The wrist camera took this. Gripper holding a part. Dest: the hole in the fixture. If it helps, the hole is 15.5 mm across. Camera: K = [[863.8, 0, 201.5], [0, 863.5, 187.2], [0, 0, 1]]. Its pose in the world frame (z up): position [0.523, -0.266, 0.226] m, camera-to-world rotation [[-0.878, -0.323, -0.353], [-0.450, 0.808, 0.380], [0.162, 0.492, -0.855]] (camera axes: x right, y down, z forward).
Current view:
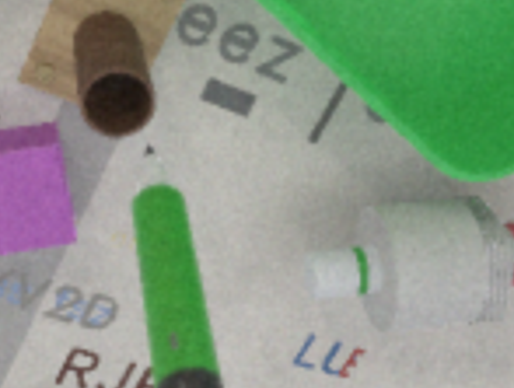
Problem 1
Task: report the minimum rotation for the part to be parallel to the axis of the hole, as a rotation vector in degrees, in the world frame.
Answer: [9, 3, 0]
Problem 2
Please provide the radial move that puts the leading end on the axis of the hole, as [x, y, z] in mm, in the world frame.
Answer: [3.7, 2.6, 0.0]
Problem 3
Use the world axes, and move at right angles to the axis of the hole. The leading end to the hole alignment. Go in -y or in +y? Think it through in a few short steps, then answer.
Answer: Move right ≈ -4.5 mm, along [-0.81, -0.59, 0.00]
Move away from the camera ≈ -0.1 mm, along [-0.59, 0.81, 0.00]
y: -4.5 × -0.59 + -0.1 × 0.81 = 2.6 mm
Answer: +y
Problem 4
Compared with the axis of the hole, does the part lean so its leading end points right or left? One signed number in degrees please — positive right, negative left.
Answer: +2
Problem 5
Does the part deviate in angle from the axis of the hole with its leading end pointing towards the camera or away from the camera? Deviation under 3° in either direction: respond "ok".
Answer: towards
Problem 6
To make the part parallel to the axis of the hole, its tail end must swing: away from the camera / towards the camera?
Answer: towards
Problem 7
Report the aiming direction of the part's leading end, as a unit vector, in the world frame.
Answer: [0.06, -0.15, -0.99]
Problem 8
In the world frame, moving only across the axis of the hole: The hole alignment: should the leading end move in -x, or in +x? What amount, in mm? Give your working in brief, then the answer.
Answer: Move right ≈ -4.5 mm, along [-0.81, -0.59, 0.00]
Move away from the camera ≈ -0.1 mm, along [-0.59, 0.81, 0.00]
x: -4.5 × -0.81 + -0.1 × -0.59 = 3.7 mm
Answer: 3.7 mm +x
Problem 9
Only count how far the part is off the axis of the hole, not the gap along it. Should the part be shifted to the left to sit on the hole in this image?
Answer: Yes
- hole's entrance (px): (118, 103)
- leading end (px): (148, 146)
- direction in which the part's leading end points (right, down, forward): [-0.15, -0.63, 0.77]
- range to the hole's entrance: 20.1 cm
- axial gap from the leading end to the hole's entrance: 23.8 mm
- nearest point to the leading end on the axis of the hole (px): (127, 150)
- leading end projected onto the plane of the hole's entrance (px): (137, 100)
